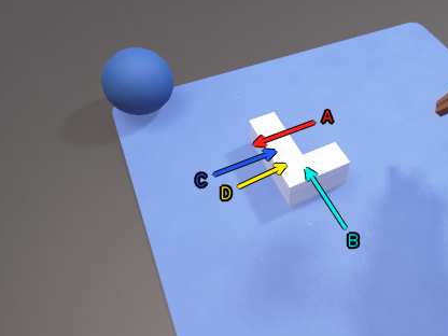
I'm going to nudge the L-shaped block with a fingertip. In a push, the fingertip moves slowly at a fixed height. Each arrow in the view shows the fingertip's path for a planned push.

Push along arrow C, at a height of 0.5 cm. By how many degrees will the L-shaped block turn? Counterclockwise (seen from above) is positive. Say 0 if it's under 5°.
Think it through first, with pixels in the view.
The push goes from [214, 174] to [274, 151].
In the view, it goes mostly right.
The center of mass is at [293, 160]. Projected to the push's height, it's at [293, 167].
The push's line passes above the center of mass.
Pushing right, above the center of mass, turns it clockwise.
Answer: -37
